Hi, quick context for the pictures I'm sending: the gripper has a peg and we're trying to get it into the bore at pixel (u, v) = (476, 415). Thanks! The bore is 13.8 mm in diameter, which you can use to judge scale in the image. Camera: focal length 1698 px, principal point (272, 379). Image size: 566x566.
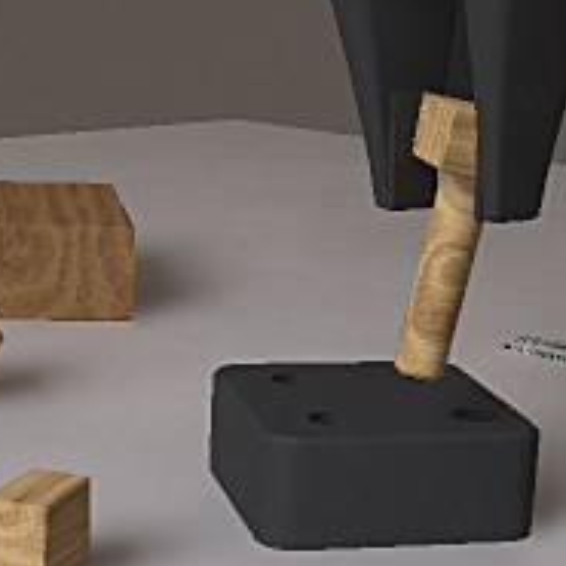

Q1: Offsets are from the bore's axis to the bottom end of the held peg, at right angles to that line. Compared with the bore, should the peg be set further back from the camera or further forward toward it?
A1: Further back

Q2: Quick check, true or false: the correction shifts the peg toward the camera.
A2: False

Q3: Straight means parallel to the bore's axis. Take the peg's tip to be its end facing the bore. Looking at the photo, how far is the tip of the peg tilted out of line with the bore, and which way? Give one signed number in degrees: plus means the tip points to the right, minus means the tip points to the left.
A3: -10°

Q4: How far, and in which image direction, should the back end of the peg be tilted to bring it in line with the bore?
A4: 10° to the left

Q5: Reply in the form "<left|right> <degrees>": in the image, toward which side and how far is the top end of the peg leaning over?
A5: right 10

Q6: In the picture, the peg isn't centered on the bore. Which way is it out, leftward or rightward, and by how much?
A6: Leftward, 16.5 mm

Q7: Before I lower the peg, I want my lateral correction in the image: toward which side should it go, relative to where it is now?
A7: The right.

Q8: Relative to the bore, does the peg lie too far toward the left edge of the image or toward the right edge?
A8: It lies too far toward the left edge.
